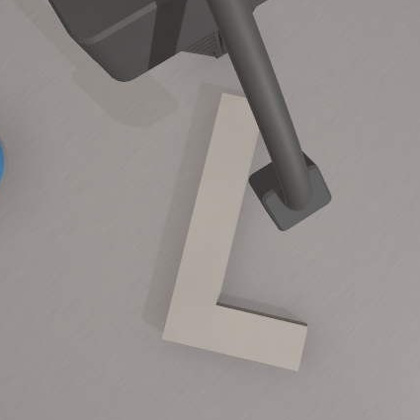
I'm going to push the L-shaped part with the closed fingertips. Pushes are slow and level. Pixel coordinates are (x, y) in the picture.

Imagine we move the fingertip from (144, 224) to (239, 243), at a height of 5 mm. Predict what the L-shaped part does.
It slides, and turns clockwise by about 15° (seen from above).
